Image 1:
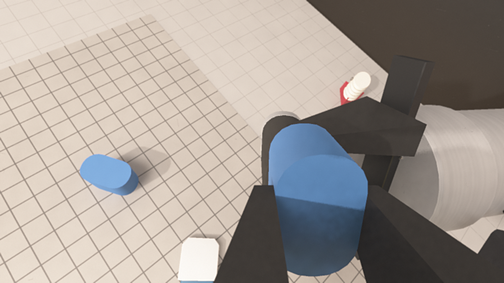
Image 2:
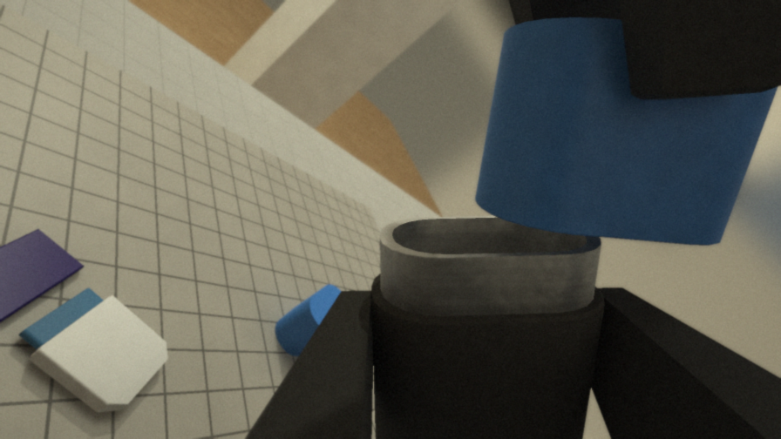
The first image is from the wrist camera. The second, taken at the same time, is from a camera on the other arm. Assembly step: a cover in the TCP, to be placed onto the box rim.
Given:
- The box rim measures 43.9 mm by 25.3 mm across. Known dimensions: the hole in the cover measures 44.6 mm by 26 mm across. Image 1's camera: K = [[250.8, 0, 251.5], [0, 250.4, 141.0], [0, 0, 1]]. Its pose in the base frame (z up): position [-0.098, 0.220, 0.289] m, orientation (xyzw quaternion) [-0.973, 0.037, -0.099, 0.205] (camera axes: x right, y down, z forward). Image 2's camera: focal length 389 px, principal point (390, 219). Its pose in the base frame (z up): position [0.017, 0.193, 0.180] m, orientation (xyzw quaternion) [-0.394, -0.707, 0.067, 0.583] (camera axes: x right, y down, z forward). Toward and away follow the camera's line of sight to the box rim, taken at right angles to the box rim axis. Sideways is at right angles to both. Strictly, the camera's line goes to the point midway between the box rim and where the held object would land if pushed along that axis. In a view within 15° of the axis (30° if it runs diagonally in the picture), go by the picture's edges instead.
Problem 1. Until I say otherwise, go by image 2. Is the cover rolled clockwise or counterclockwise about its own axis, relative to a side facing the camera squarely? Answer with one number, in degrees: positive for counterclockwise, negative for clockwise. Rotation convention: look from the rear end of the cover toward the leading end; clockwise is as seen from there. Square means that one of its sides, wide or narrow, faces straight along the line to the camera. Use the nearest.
33
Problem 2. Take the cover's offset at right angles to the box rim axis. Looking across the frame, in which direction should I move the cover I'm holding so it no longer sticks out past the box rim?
To the left.
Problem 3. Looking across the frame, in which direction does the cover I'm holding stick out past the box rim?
To the right.
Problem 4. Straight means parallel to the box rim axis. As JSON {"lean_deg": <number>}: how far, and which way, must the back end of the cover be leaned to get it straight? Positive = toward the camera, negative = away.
{"lean_deg": 3}
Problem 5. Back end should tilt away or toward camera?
toward
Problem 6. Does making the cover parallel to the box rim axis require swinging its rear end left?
yes
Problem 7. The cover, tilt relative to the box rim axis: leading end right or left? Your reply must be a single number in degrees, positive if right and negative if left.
-6
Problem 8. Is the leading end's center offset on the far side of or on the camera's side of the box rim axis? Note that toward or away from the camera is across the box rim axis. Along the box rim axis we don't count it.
far side
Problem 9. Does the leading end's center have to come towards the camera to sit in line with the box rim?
yes
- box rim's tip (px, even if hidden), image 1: (294, 206)
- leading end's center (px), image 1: (300, 173)
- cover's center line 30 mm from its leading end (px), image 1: (316, 215)
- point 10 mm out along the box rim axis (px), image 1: (297, 221)
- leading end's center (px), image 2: (589, 217)
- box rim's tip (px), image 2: (485, 233)
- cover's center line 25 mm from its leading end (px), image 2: (623, 89)
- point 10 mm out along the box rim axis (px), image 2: (488, 185)
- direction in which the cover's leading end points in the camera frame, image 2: [-0.11, 0.95, 0.28]
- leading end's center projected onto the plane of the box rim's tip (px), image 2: (587, 230)
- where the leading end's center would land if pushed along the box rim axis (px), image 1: (299, 170)
